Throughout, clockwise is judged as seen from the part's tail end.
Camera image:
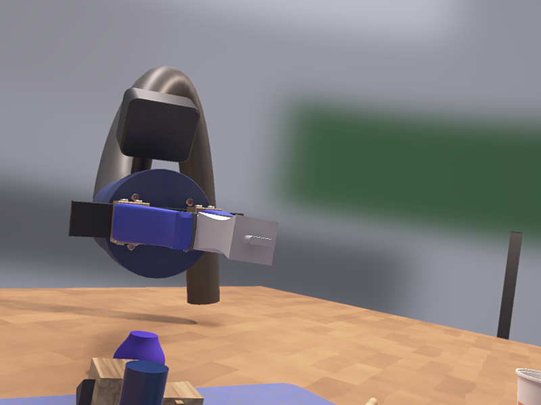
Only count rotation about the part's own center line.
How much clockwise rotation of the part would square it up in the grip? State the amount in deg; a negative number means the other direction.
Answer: 6

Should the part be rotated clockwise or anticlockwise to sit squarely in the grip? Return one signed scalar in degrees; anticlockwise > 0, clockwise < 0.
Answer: -6
